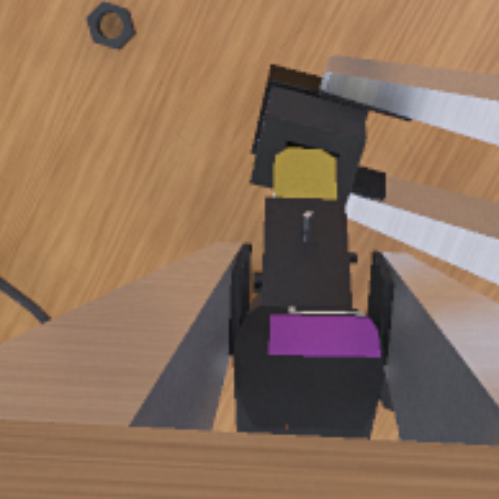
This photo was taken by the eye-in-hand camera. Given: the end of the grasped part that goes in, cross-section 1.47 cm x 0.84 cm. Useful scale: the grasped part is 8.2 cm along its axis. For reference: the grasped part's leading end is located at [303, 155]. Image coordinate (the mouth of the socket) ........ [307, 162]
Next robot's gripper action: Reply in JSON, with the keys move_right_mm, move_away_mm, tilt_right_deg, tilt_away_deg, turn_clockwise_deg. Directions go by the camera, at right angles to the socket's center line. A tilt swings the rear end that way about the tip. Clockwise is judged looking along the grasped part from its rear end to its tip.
{"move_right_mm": 0.9, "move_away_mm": 4.2, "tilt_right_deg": -3, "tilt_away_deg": -15, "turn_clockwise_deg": 11}
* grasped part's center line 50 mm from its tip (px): [305, 309]
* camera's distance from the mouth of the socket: 19.7 cm
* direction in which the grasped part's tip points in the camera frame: [-0.02, -0.75, 0.66]
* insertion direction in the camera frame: [0.02, -0.55, 0.84]
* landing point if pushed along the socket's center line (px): [304, 147]
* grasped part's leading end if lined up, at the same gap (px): [306, 171]
